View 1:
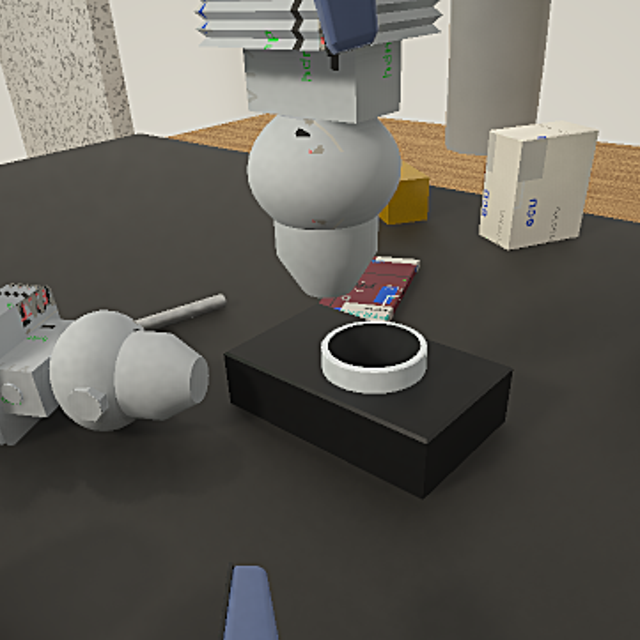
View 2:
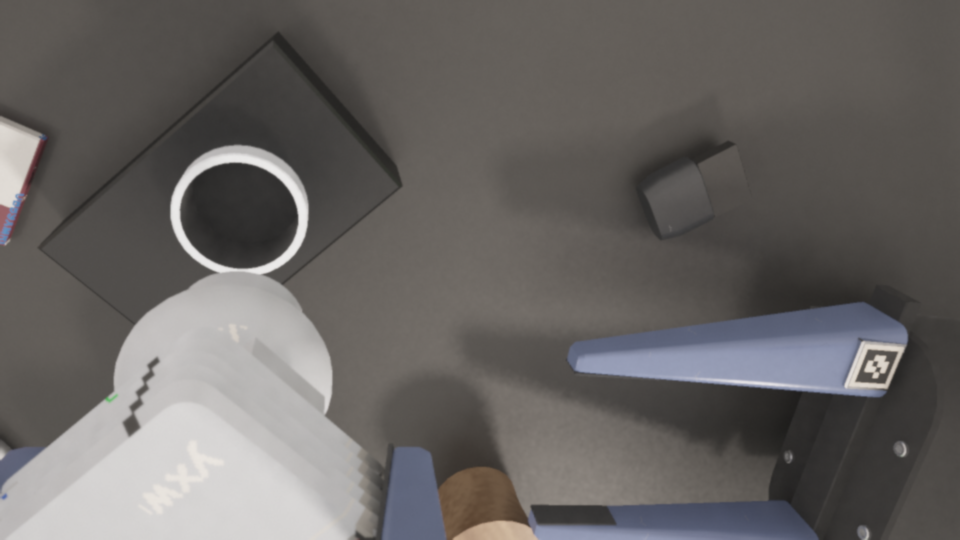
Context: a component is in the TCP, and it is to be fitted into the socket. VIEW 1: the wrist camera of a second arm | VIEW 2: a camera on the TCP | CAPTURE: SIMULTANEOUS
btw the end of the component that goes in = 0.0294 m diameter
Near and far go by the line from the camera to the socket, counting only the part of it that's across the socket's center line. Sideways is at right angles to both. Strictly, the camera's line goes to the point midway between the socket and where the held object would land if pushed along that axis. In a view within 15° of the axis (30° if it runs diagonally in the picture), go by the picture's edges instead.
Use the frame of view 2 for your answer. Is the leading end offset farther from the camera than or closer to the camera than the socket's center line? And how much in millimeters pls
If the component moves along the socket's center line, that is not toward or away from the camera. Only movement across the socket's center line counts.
farther, 13.2 mm
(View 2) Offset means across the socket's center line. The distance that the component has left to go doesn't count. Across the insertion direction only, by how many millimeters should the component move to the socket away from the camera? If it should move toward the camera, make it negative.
-13.2 mm
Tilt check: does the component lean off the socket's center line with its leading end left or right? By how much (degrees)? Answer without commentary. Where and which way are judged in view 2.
0°
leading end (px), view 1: [328, 287]
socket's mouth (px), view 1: [373, 344]
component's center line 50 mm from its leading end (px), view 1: [321, 105]
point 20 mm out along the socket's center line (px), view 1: [374, 287]
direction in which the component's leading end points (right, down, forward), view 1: [0.05, 0.82, 0.57]
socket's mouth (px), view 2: [240, 217]
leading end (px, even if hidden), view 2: [245, 305]
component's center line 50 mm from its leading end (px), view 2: [216, 430]
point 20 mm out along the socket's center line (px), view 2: [230, 246]
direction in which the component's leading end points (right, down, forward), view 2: [-0.19, -0.41, 0.89]
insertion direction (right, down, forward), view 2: [-0.19, -0.41, 0.89]
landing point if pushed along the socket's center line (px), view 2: [254, 268]
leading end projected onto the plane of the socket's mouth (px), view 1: [330, 352]
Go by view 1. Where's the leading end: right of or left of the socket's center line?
left
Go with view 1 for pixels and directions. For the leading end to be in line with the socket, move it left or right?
right
